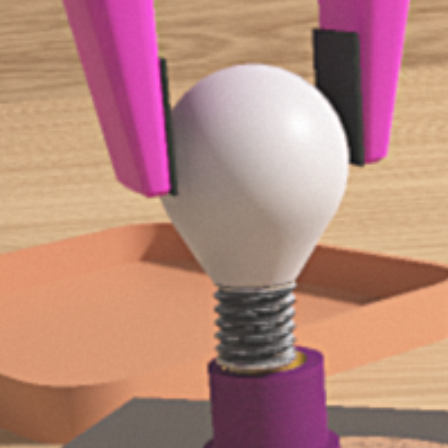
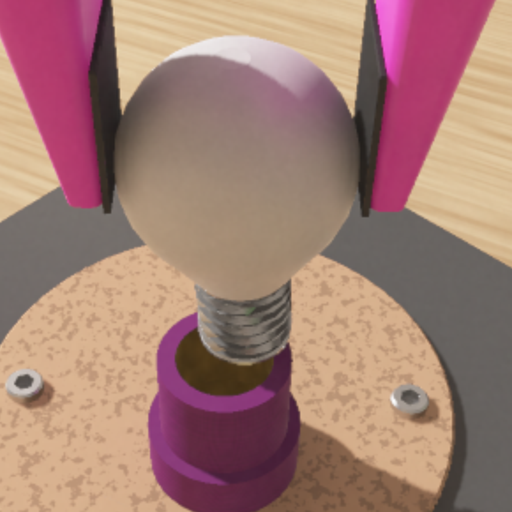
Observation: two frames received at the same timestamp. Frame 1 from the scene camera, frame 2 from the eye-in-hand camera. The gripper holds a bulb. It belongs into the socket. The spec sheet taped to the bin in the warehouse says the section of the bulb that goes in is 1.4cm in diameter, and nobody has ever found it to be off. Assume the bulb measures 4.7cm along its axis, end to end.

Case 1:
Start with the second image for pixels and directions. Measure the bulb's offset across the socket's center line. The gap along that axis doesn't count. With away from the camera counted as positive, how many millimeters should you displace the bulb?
-4 mm
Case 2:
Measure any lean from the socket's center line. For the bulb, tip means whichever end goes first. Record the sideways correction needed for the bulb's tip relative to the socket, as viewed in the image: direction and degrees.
Left, 3°
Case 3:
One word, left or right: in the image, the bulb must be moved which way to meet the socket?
left
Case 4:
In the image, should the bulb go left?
Yes
